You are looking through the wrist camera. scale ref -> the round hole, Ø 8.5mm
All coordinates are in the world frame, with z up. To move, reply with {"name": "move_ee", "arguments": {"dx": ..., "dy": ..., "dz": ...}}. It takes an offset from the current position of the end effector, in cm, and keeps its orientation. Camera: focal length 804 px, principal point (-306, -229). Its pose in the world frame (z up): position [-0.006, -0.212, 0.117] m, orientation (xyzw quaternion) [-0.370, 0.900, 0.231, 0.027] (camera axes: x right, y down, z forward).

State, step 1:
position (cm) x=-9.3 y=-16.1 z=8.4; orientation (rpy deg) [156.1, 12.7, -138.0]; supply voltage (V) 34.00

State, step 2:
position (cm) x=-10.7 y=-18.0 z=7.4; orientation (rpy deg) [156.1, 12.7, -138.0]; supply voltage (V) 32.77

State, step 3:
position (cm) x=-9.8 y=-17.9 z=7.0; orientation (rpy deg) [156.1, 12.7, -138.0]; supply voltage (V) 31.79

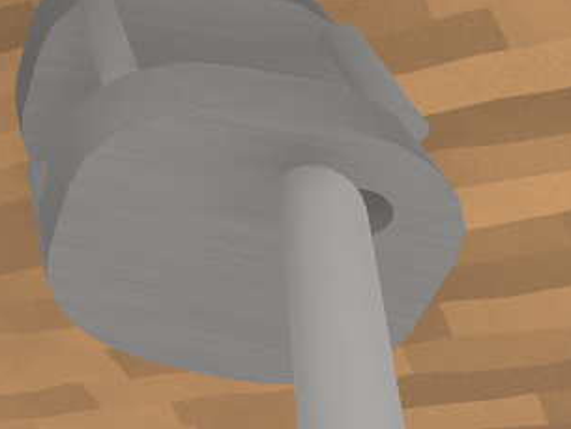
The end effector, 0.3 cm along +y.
{"name": "move_ee", "arguments": {"dx": 0.0, "dy": 0.3, "dz": 0.0}}
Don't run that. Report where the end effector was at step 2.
x=-10.7 y=-18.0 z=7.4
